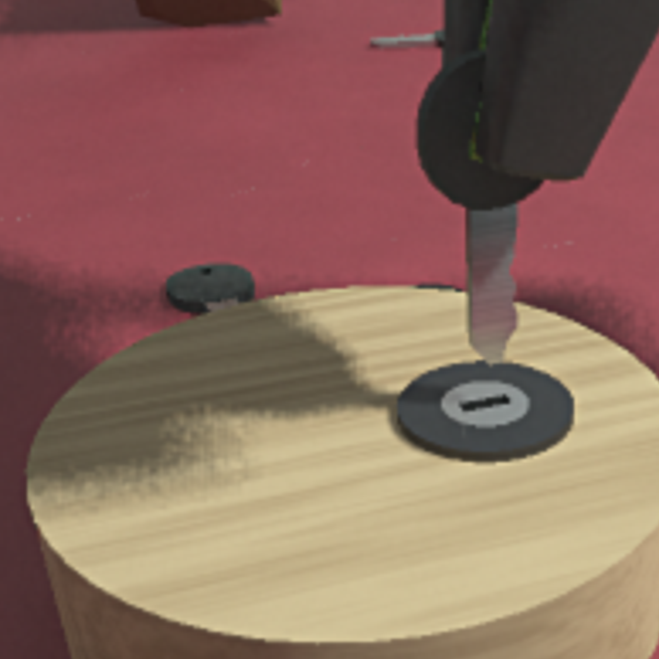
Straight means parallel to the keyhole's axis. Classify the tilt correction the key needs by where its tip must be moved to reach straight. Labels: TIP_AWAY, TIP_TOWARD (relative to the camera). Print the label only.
TIP_AWAY

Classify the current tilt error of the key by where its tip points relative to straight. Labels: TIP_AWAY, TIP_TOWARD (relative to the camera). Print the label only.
TIP_TOWARD

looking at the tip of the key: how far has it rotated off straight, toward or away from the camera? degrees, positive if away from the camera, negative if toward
-3°

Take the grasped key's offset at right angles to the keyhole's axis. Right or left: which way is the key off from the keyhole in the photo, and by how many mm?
Right, 1.2 mm
